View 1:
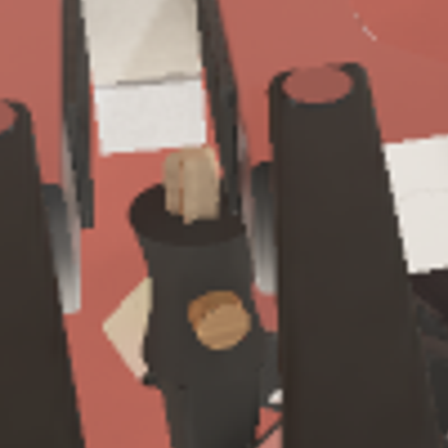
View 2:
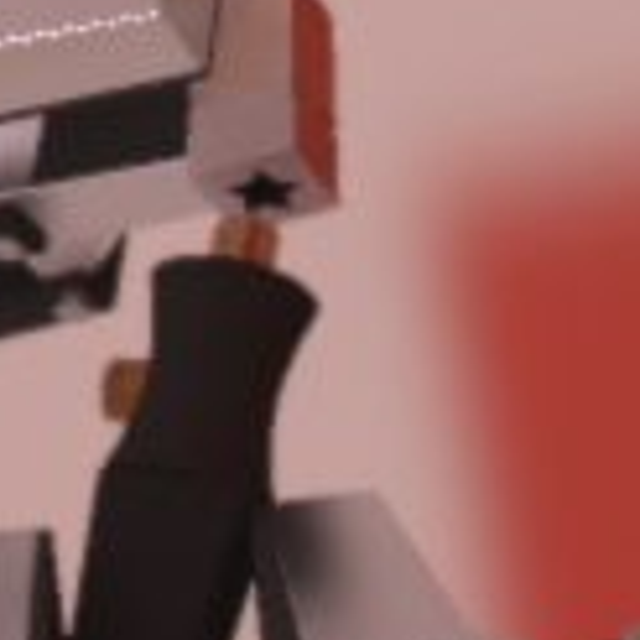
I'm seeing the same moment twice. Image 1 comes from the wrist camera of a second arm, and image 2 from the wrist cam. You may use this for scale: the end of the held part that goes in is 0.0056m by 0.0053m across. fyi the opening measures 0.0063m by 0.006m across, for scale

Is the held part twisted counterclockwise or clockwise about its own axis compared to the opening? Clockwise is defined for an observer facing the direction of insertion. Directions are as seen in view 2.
Clockwise
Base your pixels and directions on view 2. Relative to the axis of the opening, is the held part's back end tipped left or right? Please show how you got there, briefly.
Tip at (250, 223)
30 mm back along its center line: (171, 556)
If it were straight, that would be at (242, 550)
The difference has a component of 72.4 px left
At about 12.94 px/mm, that's 72.4 / 12.94 = 5.6 mm
Its back end leans asin(5.6 / 30) = 11° that way, so its tip points right
Answer: Left
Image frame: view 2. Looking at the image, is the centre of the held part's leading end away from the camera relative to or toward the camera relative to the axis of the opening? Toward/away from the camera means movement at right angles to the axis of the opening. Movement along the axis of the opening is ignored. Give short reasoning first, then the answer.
View 2: tip at (250, 223), opening at (264, 192)
View 1: tip at (191, 152), opening at (151, 115)
Let g be the gap along the axis, d the offset away from view 2's camera, and s the offset to the right in view 2
s ≈ -1.2 mm
In view 2 it looks 2.7 mm out along the axis: 0.81 g + 0.58 d = 2.7
In view 1 it looks 3.6 mm across the axis (right is positive): -0.9 d - 0.43 s = 3.6
Solving: g = 5.8 mm, d = -3.4 mm
Answer: Toward
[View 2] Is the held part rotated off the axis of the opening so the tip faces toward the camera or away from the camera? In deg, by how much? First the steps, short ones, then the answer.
If it were straight, the held part would be seen about 56° from end-on
It's seen about 63° from end-on
Its back end leans 63 - 56 = 7° away from the camera, so its tip points toward the camera
Answer: 7 deg toward
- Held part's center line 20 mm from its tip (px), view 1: (202, 311)
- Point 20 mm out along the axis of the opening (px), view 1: (165, 256)
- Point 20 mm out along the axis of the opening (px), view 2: (262, 390)
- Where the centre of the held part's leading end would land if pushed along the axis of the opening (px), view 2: (250, 170)
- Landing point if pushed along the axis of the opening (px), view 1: (187, 109)
